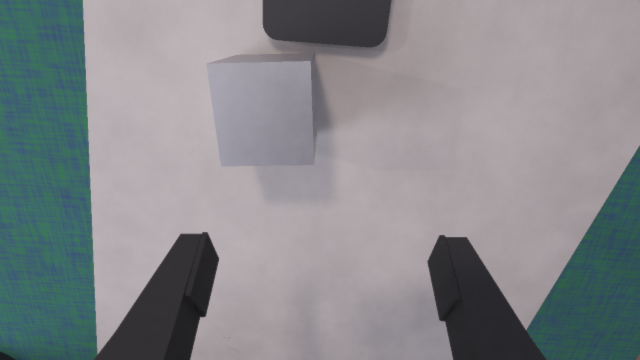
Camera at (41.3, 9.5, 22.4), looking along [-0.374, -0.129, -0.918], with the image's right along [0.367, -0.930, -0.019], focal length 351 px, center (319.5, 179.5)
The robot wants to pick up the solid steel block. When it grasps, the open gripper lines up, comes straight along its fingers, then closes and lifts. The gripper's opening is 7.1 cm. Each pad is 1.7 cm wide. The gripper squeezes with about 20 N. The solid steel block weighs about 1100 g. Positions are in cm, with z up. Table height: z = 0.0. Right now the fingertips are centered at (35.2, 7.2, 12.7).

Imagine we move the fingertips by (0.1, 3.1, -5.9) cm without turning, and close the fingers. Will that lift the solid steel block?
No

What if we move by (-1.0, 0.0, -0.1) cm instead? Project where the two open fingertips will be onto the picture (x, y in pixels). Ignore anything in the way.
(206, 267) and (416, 270)

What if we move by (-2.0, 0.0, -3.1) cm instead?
(223, 242) and (389, 244)

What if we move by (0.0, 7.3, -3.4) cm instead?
(57, 136) and (239, 137)

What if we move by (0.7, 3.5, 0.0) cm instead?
(109, 192) and (341, 195)
